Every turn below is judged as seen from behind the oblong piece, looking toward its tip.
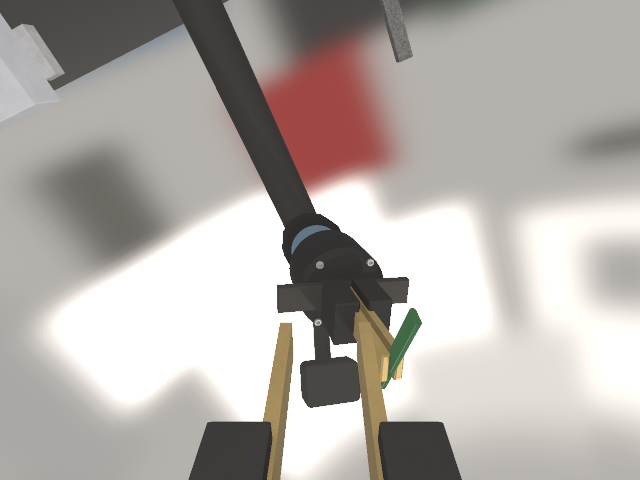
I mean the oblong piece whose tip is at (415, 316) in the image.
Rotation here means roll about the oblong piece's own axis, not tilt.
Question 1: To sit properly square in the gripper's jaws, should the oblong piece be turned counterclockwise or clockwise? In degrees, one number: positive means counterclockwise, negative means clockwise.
0
